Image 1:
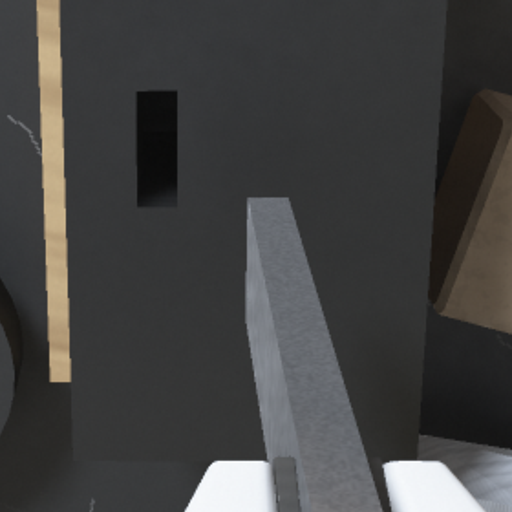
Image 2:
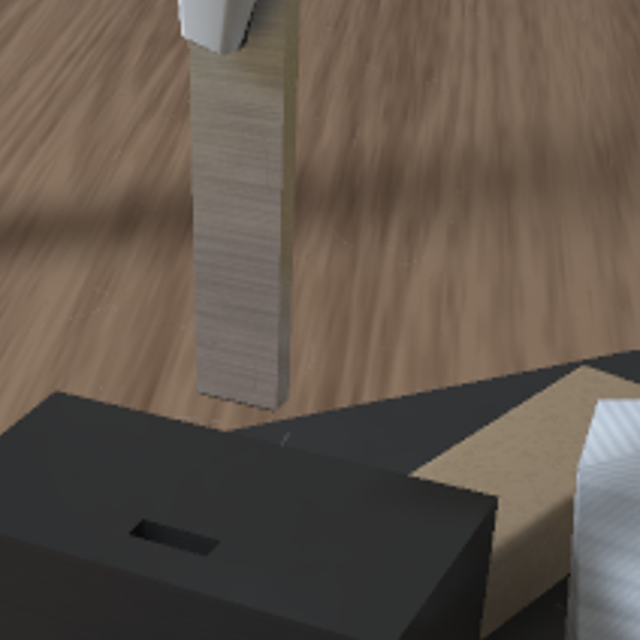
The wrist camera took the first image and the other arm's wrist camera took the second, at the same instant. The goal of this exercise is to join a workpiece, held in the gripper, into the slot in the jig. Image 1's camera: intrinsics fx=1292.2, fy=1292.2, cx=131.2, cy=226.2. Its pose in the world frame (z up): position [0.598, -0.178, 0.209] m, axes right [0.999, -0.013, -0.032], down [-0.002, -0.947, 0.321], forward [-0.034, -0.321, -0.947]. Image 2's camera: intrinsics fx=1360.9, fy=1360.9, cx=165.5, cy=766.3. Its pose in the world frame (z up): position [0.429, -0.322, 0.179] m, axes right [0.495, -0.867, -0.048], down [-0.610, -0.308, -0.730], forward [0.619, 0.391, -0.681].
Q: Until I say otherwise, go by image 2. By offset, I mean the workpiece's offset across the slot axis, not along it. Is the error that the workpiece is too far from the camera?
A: Yes
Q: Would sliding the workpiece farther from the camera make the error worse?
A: Yes
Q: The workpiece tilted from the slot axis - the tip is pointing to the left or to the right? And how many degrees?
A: 1 degree left
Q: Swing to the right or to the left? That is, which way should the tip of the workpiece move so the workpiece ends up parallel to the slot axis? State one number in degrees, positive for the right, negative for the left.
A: 1
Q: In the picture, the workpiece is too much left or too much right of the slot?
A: Too much right
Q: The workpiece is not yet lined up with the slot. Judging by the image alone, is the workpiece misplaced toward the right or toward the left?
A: Toward the right
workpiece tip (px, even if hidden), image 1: (265, 256)
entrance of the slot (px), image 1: (157, 149)
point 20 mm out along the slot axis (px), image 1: (154, 197)
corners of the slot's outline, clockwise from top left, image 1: (135, 91), (177, 90), (177, 207), (137, 207)
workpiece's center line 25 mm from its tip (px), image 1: (286, 348)
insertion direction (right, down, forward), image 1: [0.03, -0.32, 0.95]
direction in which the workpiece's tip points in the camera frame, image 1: [0.02, -0.33, 0.94]
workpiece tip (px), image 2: (242, 399)
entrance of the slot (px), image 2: (174, 537)
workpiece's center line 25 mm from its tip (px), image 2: (242, 246)
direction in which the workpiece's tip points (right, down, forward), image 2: [0.03, 0.73, 0.68]
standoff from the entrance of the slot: 21.0 mm
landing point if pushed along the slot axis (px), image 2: (243, 510)
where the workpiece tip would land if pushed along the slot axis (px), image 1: (255, 200)
